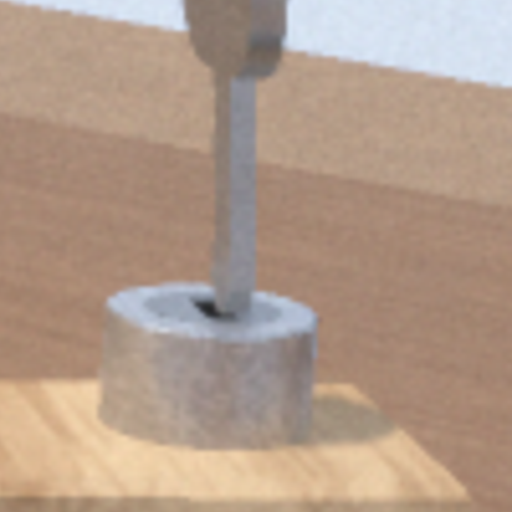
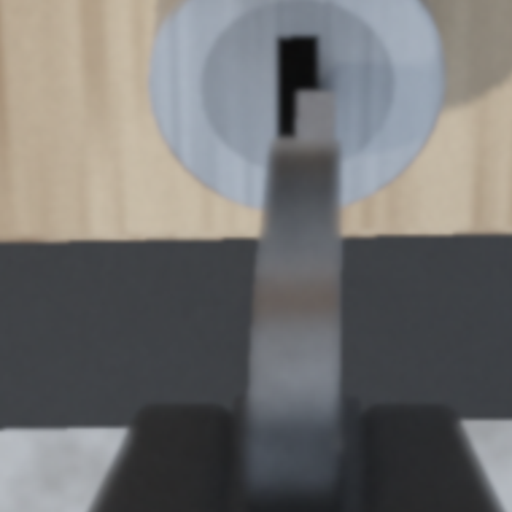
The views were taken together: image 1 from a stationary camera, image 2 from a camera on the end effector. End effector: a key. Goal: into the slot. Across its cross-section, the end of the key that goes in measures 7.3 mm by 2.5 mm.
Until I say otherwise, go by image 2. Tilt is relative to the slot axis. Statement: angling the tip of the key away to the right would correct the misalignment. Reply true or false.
false

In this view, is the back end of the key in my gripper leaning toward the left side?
Yes

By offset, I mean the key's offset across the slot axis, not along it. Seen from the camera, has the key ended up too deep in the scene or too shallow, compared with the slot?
Too deep

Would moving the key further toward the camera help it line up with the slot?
Yes

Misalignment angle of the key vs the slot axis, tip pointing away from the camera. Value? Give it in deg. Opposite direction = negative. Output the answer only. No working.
+2

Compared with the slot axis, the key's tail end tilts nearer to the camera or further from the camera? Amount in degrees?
Nearer, 2 deg
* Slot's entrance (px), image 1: (212, 309)
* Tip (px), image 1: (232, 312)
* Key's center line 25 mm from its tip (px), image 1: (232, 54)
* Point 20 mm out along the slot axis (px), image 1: (227, 105)
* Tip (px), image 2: (317, 120)
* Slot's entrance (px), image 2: (297, 87)
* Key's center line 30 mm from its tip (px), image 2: (305, 368)
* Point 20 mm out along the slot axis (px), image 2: (309, 241)
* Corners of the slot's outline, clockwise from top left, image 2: (275, 35), (319, 34), (319, 137), (276, 138)
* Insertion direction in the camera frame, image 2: [-0.03, -0.38, 0.92]
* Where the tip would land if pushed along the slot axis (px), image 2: (317, 119)
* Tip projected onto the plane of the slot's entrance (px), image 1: (232, 315)

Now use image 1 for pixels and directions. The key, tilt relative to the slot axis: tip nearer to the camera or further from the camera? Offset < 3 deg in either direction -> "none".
none

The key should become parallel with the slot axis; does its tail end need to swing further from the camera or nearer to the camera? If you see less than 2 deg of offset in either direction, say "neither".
neither
